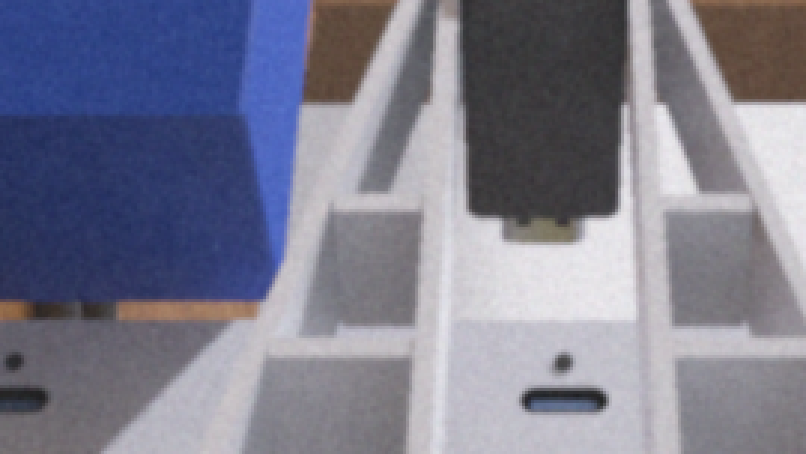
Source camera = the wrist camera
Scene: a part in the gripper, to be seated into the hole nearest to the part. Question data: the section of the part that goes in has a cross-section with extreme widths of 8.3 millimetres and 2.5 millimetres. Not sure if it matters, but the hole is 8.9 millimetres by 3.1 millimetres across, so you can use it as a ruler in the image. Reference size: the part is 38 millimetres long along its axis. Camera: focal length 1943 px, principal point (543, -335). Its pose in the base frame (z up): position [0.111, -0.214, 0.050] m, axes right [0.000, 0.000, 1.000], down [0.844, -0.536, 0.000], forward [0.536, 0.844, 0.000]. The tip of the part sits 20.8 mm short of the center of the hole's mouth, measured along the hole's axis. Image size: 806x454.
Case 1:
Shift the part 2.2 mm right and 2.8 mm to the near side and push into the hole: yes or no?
No. Swing the part's tail end 2° to the far side, pivoting on its tip. Then make that move, and push it straight in.
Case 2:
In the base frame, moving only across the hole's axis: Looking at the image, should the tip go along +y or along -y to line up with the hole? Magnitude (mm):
-y, 2.8 mm
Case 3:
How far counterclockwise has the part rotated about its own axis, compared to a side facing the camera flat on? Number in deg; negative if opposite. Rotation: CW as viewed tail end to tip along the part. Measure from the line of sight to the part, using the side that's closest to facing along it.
0
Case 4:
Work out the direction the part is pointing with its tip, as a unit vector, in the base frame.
[1.00, 0.04, 0.00]
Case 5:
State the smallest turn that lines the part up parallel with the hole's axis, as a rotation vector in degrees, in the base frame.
[0, 0, -2]
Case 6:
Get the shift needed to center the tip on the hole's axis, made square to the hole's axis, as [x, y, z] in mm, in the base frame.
[0.0, -2.8, 2.1]
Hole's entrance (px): (564, 400)
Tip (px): (543, 235)
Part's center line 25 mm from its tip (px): (543, 48)
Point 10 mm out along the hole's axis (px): (565, 334)
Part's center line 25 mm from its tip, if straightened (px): (543, 40)
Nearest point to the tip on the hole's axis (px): (565, 258)
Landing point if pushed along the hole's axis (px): (543, 376)
